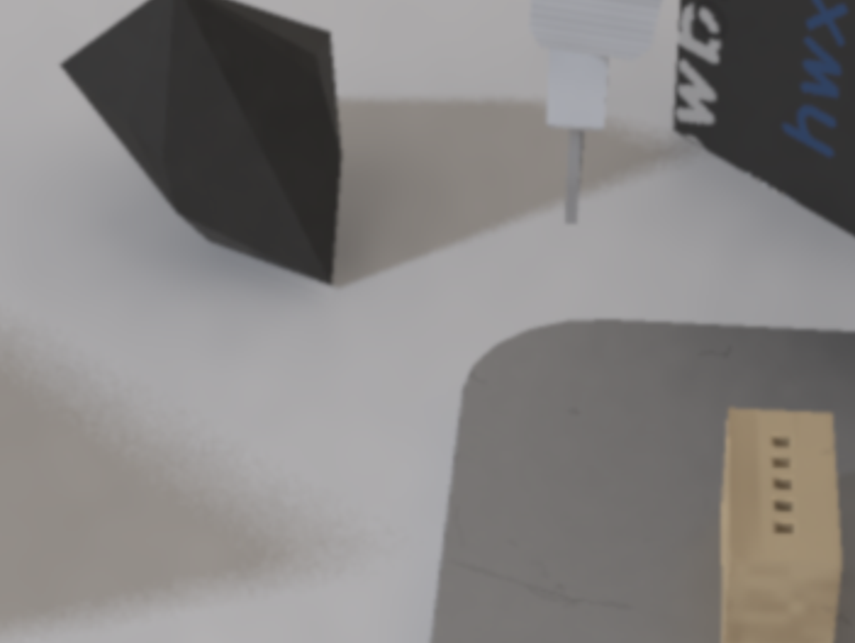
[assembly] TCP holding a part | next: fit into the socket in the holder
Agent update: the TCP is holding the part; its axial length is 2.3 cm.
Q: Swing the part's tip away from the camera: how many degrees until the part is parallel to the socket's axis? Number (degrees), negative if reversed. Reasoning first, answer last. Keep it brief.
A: If it were straight, the part would be seen about 60° from end-on
It's seen about 70° from end-on
Its top leans 70 - 60 = 10° away from the camera, so its tip points towards the camera
Final answer: 10
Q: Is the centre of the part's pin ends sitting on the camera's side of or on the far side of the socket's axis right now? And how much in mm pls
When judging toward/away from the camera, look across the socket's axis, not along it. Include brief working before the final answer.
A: Tip at x=573, y=194, socket at x=783, y=482
Gap along the axis ≈ 20.4 mm
Pushed straight in, it lands at x=565, y=454
Its miss has a component of 14.6 px away from the camera
Scale that way ≈ 8.41 px/mm
Offset = 14.6 / 8.41 = 1.7 mm
Final answer: far side, 1.7 mm
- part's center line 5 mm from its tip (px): x=577, y=120
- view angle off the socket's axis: 55°
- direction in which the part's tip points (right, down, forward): [-0.08, 0.89, 0.45]
